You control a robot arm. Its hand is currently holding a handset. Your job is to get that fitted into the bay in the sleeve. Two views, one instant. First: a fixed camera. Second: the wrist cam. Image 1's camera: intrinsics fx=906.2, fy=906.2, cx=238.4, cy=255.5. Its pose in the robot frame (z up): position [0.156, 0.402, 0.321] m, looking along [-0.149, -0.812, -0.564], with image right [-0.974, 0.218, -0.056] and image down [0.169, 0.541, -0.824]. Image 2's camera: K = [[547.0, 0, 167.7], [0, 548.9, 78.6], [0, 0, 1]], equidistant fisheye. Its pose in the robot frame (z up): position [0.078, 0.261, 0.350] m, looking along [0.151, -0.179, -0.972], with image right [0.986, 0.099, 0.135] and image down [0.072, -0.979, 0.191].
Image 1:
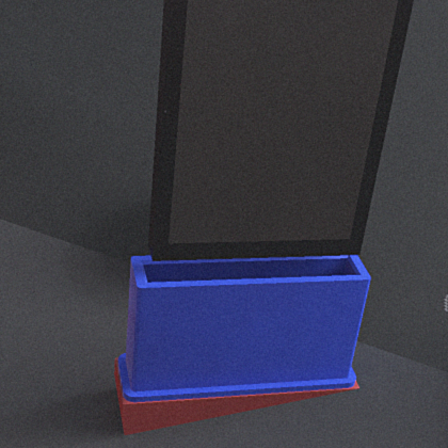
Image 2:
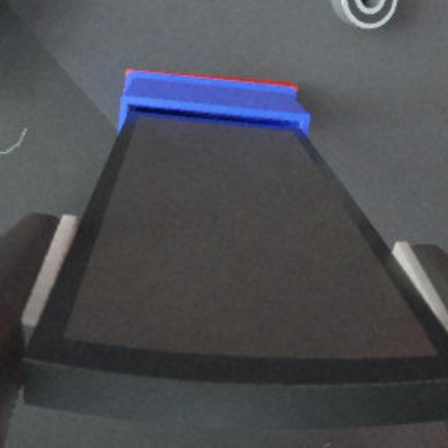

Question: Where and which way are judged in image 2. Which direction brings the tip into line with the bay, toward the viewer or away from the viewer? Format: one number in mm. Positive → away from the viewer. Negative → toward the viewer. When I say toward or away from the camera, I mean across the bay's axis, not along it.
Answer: 0

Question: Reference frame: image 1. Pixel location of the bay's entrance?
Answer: [252, 267]

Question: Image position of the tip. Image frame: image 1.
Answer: [255, 250]

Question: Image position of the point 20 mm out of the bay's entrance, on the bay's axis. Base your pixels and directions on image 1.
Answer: [261, 198]

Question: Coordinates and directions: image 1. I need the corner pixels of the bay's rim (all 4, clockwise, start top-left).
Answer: [143, 262], [347, 255], [357, 273], [147, 280]

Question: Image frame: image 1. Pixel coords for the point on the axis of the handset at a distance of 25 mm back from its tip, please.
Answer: [268, 161]

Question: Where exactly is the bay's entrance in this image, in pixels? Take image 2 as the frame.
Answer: [214, 127]

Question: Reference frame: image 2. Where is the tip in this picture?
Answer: [214, 131]

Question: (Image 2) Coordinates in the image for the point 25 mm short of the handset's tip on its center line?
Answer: [219, 157]

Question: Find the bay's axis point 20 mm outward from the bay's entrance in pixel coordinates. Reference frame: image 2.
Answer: [218, 146]

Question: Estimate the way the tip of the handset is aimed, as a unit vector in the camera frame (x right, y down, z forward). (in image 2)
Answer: [0.03, -0.18, 0.98]

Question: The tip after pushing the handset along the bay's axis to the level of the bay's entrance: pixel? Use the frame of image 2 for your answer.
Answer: [213, 127]

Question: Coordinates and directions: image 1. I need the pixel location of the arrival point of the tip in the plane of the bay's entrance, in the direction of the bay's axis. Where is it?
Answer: [253, 267]
